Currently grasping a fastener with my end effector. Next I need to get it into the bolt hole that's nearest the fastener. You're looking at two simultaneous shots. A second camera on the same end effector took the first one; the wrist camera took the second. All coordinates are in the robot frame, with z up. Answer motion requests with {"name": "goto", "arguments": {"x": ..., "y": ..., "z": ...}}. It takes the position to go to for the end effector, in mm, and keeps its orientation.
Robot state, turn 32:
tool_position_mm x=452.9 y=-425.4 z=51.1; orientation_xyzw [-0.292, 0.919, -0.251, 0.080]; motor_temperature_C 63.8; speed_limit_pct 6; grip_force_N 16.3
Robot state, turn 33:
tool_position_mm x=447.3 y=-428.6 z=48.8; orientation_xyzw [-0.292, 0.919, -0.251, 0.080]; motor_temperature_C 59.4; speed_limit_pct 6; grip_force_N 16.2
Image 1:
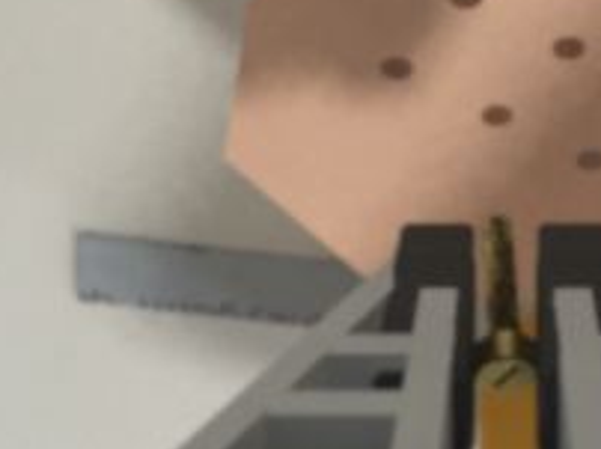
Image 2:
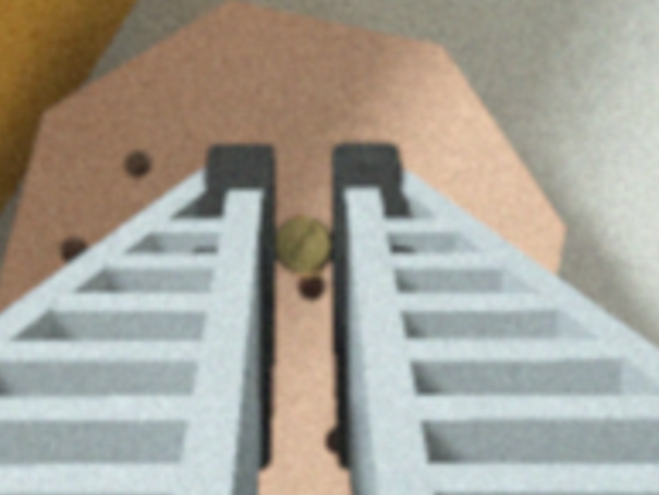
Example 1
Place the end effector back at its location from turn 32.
{"name": "goto", "arguments": {"x": 452.9, "y": -425.4, "z": 51.1}}
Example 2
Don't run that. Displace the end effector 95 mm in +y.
{"name": "goto", "arguments": {"x": 447.3, "y": -333.6, "z": 48.8}}
